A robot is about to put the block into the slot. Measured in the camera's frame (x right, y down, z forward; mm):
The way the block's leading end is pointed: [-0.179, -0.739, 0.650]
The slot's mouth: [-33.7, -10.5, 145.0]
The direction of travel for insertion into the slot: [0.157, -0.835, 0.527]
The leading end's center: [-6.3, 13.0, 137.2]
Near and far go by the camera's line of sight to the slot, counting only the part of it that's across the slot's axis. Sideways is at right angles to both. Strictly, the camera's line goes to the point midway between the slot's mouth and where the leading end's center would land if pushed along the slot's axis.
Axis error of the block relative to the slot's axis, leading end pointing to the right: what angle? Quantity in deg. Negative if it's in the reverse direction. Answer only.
-16
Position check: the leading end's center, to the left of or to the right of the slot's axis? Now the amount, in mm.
31.3 mm right
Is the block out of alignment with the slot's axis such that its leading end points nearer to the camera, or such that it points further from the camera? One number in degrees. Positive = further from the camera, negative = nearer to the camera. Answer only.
14
